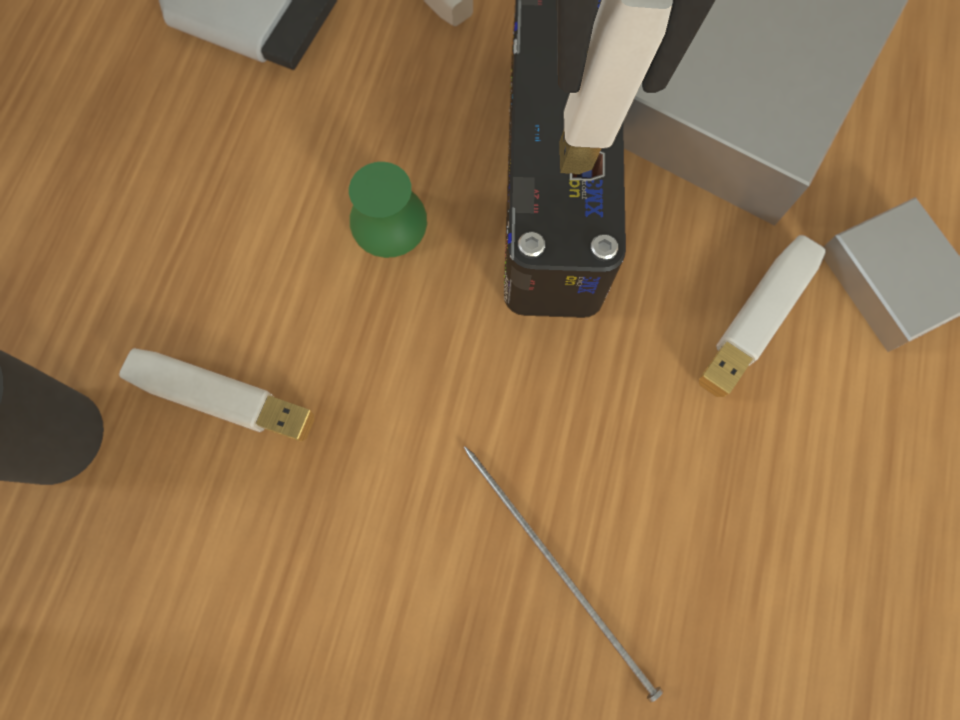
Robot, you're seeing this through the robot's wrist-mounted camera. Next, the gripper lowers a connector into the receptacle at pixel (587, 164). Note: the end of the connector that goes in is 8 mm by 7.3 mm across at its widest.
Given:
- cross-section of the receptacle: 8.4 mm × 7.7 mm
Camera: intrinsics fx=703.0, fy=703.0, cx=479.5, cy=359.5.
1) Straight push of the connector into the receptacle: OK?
Not yet. Swing the connector's rear end 5 degrees to the left, pivoting on its tip. Turn it 2 degrees clockwise, as seen from its rear end. Shift the connector 3 mm to the right and 6 mm further from the camera. Then slide it straight in.
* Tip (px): (575, 158)
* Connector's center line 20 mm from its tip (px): (597, 104)
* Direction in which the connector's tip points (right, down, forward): [-0.09, 0.28, 0.96]
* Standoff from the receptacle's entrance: 10 mm
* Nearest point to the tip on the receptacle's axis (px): (593, 139)
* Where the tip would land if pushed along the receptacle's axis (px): (569, 182)
